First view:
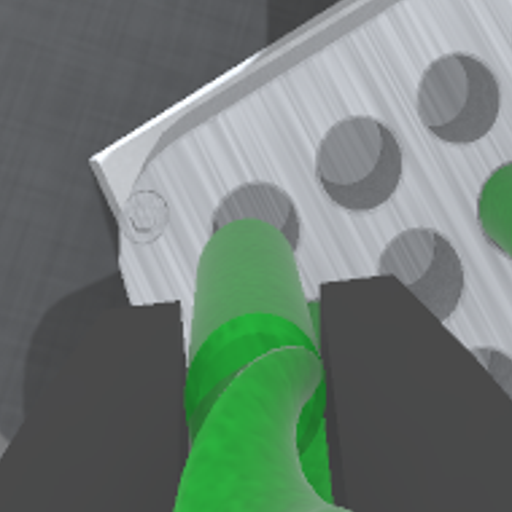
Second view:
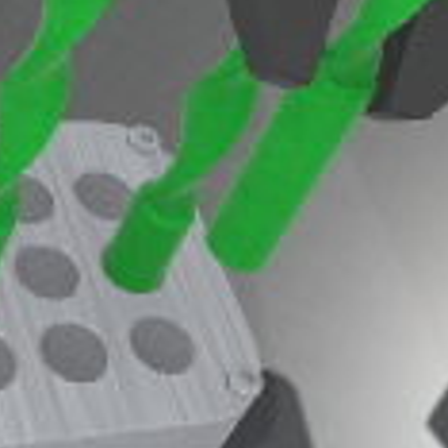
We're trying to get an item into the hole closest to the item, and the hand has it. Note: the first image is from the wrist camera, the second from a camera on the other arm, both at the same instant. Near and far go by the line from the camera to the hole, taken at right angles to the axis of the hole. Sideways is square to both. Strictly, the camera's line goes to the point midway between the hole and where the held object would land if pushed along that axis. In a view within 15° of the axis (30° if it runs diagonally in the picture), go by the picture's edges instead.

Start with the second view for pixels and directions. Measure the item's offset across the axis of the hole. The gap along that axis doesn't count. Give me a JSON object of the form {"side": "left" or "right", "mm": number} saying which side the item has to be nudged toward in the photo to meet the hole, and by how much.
{"side": "left", "mm": 1.9}
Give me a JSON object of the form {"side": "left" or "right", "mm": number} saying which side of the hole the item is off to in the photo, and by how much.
{"side": "right", "mm": 1.9}
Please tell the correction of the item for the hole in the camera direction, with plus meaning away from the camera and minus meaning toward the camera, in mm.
+0.9 mm
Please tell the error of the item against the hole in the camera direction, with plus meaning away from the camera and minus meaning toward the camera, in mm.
-0.9 mm
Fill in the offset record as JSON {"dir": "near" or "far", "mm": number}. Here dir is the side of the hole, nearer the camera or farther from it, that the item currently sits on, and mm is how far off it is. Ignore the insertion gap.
{"dir": "near", "mm": 0.9}
